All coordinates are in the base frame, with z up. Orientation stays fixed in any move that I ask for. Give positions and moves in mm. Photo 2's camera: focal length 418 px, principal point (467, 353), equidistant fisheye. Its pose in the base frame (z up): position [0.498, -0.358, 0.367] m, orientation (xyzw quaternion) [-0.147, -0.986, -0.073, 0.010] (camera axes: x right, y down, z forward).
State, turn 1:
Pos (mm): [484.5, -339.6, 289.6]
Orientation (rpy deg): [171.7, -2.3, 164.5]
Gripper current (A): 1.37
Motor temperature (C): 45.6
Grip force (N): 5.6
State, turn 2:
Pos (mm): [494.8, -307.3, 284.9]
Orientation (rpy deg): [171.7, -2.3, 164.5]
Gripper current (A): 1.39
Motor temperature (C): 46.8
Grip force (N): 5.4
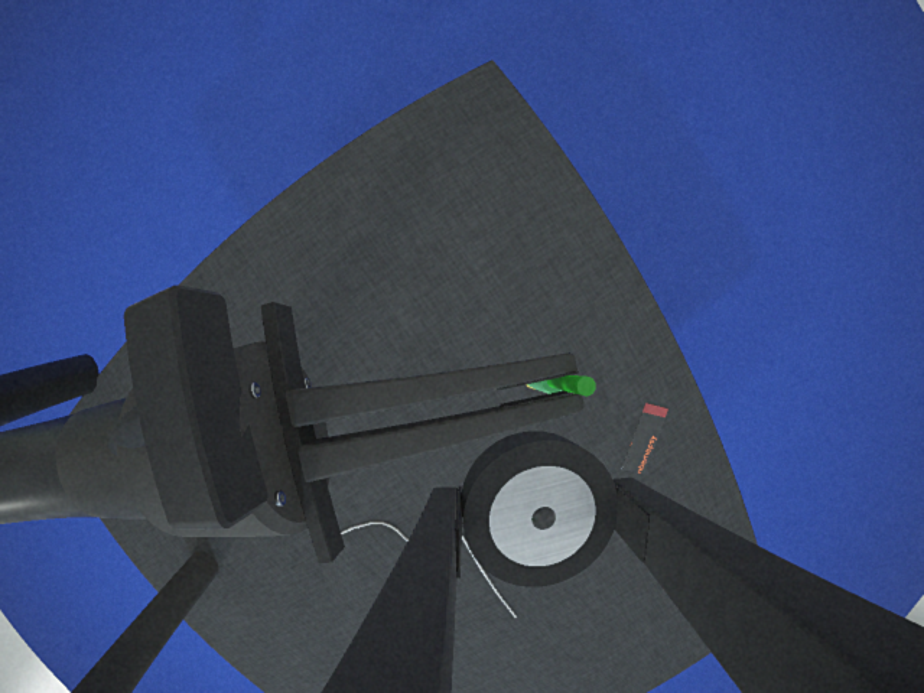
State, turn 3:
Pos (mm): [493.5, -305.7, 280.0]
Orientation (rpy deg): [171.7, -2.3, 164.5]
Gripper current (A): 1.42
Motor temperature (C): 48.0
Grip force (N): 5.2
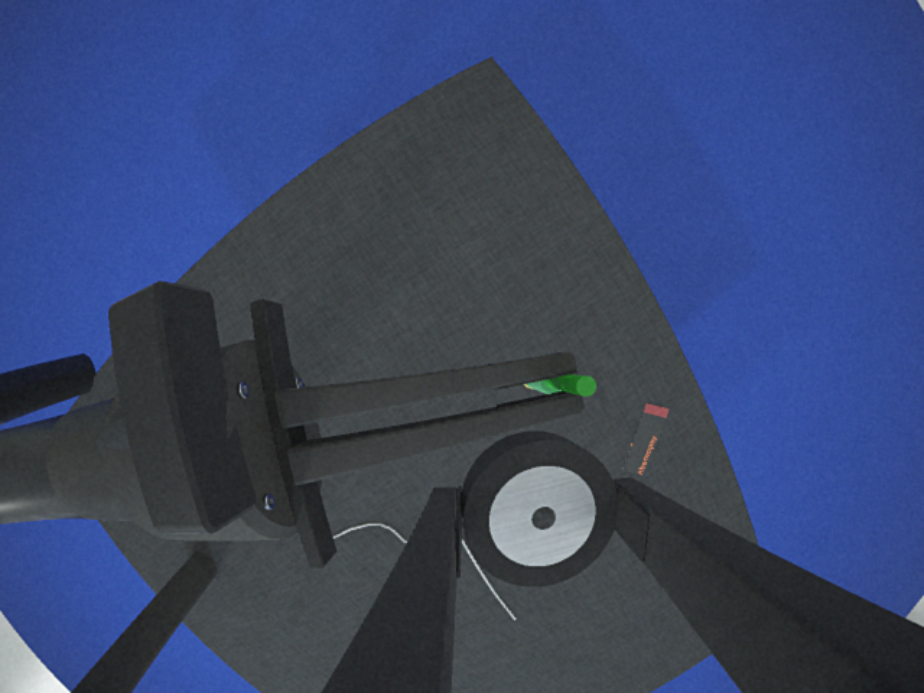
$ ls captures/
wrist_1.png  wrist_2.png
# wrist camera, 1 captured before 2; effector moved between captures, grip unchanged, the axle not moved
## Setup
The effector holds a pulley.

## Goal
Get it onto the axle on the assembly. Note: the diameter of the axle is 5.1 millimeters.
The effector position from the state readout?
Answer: [493.5, -305.7, 280.0]

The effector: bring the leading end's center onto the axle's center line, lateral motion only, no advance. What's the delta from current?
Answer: [-21.2, -22.2, -4.2]

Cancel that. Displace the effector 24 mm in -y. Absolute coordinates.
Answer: [493.5, -329.7, 280.0]
